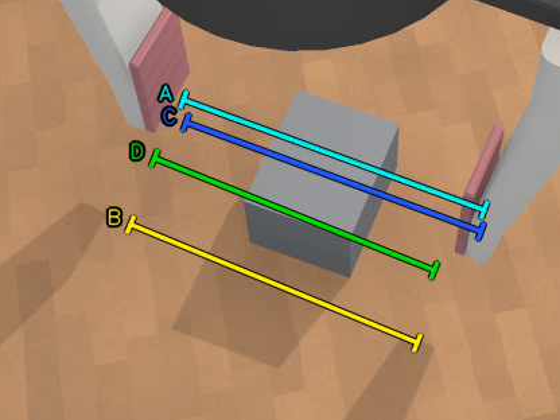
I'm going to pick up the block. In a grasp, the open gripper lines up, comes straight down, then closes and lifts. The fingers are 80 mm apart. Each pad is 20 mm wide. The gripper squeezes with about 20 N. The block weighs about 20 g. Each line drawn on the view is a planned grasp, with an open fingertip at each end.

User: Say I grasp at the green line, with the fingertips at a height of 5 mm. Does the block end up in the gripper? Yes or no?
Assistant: Yes
